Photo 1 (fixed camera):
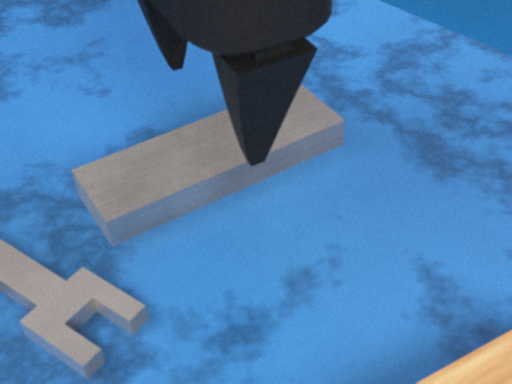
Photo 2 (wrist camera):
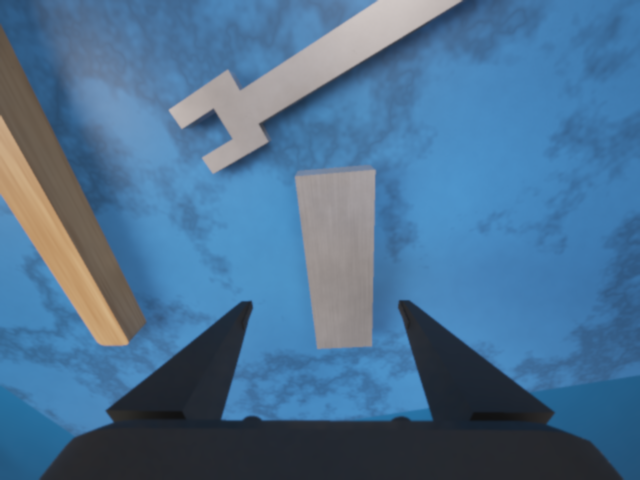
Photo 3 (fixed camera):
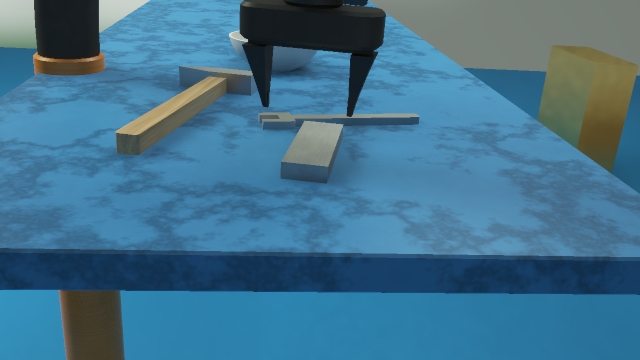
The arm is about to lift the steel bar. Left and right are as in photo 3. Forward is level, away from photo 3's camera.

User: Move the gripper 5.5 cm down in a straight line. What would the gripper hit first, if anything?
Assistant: The table
